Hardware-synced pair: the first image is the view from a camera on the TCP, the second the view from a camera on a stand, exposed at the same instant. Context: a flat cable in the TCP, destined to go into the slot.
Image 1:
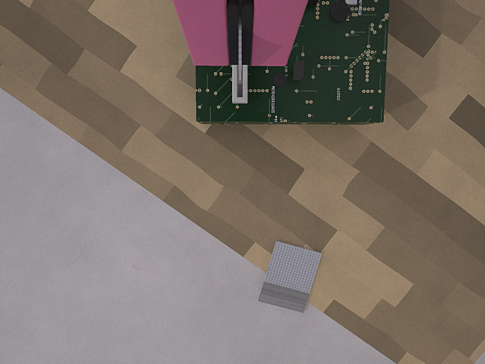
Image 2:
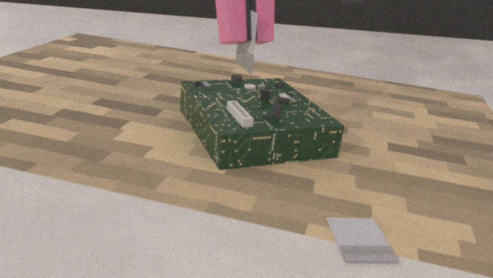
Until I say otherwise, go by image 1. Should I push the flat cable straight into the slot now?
Yes. It's lined up and straight, so guide it straight in.

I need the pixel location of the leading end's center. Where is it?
[240, 47]

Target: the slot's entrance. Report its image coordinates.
[240, 64]

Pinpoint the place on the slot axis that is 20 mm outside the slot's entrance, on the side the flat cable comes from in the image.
[240, 51]

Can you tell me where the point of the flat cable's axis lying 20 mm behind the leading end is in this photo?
[240, 26]

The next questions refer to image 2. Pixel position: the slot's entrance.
[239, 109]

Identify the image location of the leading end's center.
[243, 67]

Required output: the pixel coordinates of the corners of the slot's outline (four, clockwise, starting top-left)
[231, 101], [234, 101], [249, 116], [245, 117]

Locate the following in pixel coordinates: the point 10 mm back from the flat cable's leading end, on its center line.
[245, 49]

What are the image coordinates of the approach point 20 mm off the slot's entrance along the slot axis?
[243, 74]

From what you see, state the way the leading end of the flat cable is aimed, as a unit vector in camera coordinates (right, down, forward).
[-0.09, 0.90, 0.42]

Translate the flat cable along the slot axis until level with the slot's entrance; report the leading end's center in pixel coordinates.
[239, 109]

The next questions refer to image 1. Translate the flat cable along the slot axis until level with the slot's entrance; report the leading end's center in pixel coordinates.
[240, 64]
